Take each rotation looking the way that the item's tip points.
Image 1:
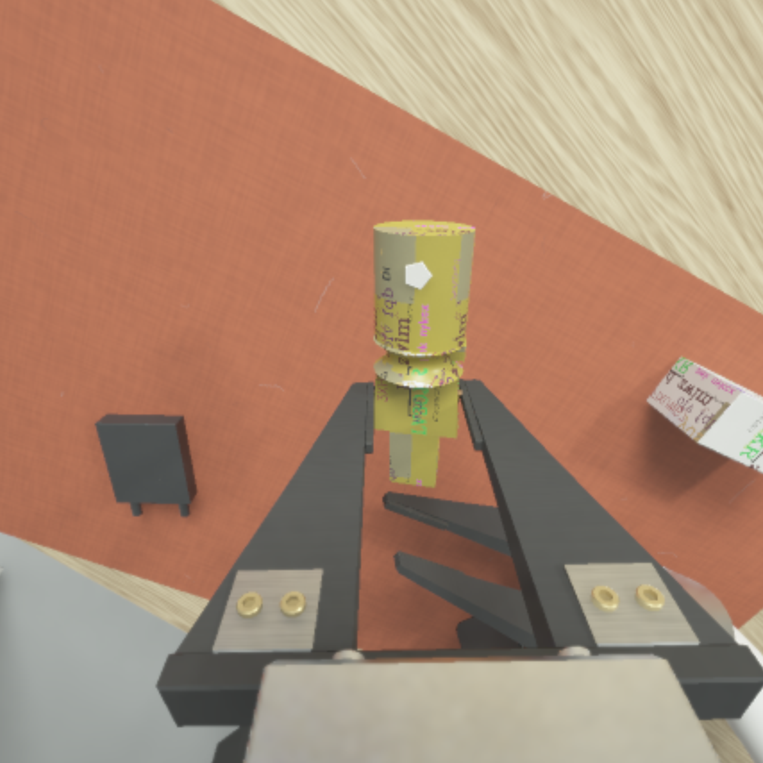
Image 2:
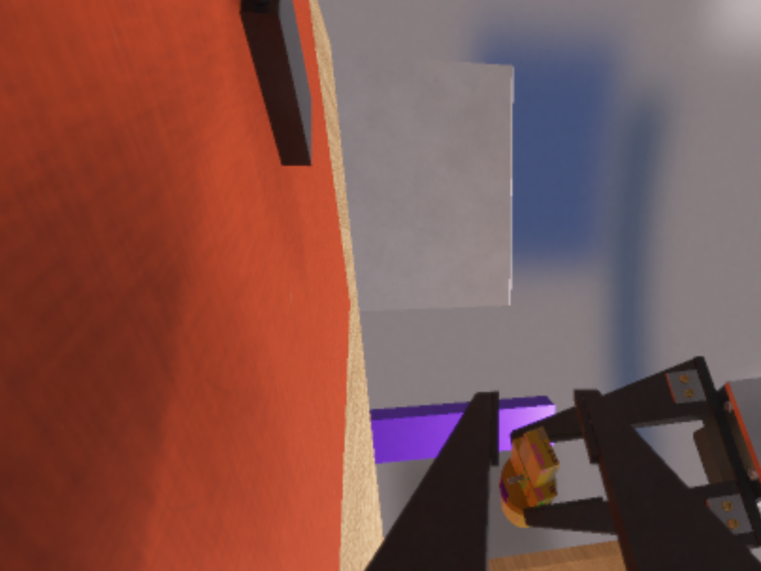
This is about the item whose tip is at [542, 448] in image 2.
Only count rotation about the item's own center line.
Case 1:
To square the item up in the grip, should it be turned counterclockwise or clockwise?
Counterclockwise

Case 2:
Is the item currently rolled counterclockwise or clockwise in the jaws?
Clockwise
